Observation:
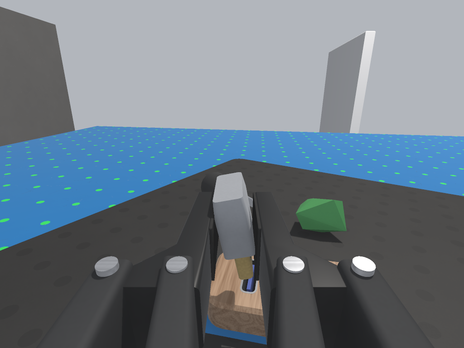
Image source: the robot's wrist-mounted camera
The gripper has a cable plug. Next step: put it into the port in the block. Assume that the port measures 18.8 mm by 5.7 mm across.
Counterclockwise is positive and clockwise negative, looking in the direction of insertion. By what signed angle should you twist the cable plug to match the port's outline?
-11°
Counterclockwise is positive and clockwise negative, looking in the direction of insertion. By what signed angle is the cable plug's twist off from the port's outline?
+11°
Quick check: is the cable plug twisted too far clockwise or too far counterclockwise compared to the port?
counterclockwise
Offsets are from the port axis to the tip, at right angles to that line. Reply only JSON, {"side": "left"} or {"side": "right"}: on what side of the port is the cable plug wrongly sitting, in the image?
{"side": "left"}
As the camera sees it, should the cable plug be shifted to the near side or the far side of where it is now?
the far side
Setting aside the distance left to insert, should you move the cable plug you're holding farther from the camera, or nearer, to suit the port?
Farther
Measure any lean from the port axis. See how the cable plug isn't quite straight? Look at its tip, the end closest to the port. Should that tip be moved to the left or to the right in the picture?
Left
